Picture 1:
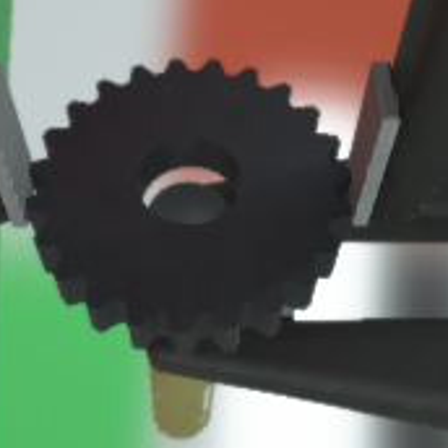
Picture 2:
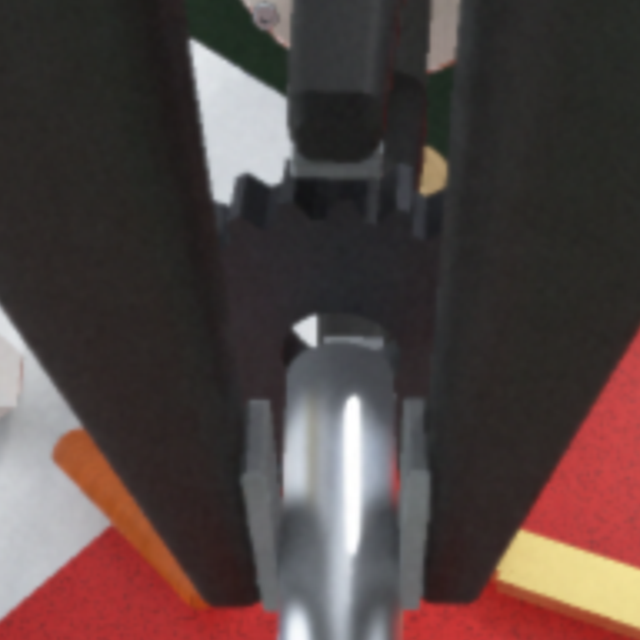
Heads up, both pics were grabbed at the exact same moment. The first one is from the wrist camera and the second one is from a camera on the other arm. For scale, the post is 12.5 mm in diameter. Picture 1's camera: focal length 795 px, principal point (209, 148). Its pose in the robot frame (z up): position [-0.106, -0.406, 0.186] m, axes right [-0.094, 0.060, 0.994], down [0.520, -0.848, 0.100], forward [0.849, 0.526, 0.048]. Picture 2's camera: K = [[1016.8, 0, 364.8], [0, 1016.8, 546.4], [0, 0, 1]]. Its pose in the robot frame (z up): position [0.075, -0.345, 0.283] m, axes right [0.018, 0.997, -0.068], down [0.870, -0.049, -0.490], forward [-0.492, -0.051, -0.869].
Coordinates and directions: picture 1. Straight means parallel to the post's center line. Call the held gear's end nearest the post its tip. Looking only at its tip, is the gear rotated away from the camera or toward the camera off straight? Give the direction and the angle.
Toward the camera, 4°

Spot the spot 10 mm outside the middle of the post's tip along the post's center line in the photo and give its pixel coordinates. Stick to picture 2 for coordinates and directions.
(340, 318)

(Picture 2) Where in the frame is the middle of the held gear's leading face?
(341, 358)

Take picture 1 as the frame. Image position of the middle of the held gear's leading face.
(190, 207)

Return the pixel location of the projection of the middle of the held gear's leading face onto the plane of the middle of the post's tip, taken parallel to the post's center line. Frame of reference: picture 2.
(341, 378)

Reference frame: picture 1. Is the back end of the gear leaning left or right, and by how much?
Left, 2°

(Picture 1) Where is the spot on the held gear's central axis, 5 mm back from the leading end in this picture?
(189, 189)

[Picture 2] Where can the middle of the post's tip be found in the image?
(340, 379)

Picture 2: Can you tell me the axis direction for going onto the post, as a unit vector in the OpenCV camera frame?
[0.01, 0.84, -0.54]

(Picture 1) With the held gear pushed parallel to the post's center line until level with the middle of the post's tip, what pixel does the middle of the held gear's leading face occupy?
(190, 217)

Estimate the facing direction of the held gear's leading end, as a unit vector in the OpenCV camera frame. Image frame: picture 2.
[-0.05, 0.82, -0.57]

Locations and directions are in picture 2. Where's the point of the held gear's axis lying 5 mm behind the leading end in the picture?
(343, 328)

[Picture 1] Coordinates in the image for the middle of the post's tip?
(188, 218)

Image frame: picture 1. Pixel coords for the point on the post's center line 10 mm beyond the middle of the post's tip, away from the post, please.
(189, 185)

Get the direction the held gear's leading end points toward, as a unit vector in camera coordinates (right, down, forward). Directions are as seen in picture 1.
[0.00, 0.58, 0.81]

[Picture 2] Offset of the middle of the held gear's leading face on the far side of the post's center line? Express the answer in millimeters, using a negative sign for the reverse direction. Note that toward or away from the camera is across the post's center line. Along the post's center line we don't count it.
-0.3
